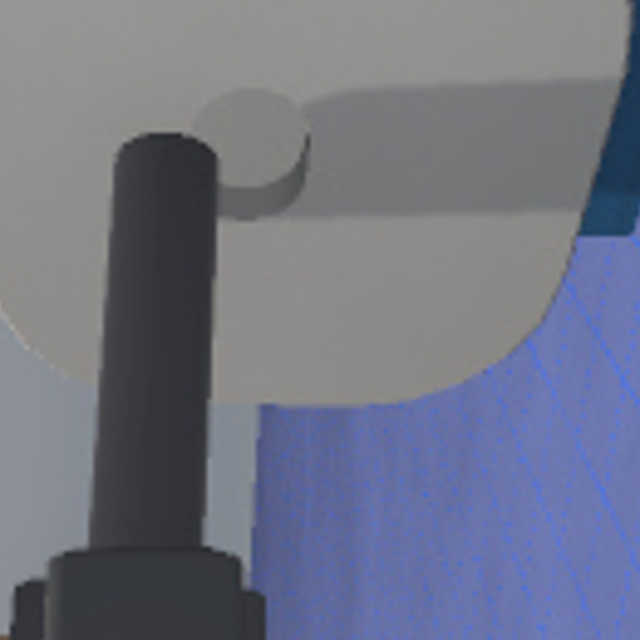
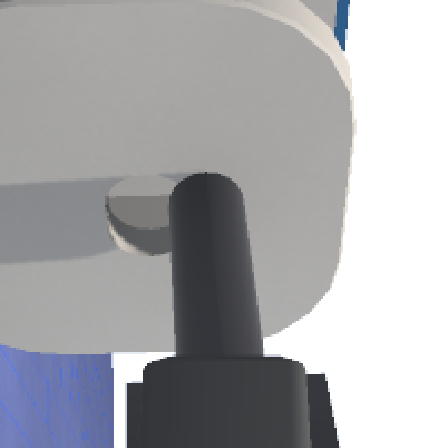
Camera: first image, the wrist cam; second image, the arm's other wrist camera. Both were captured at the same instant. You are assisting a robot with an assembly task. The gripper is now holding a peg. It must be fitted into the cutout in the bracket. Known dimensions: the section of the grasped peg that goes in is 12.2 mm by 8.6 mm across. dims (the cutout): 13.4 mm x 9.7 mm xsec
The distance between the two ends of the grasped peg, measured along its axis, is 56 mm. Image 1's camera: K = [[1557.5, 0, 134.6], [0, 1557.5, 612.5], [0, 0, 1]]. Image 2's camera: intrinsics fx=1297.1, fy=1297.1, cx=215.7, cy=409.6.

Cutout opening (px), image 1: [248, 157]
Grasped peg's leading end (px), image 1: [166, 179]
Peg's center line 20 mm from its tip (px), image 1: [154, 396]
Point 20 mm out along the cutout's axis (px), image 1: [251, 331]
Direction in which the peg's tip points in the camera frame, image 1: [0.05, -0.94, 0.35]
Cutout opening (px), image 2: [148, 216]
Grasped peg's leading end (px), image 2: [206, 219]
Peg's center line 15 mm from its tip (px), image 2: [213, 295]
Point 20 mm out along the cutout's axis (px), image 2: [148, 354]
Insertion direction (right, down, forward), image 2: [-0.03, -0.82, 0.58]
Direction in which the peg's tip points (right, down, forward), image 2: [-0.05, -0.64, 0.76]
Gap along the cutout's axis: 2 mm
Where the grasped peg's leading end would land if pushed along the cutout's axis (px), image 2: [206, 208]
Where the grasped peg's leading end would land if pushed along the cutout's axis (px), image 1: [167, 166]
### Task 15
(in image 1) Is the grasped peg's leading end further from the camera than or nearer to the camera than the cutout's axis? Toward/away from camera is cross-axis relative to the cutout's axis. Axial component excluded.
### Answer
Further
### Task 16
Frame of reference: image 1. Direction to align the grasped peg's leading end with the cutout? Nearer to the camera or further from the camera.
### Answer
Nearer
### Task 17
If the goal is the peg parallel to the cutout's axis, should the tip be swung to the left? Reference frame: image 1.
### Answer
Yes
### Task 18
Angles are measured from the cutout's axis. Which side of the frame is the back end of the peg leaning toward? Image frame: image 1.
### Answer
Left
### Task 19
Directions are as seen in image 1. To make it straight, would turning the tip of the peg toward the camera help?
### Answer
No
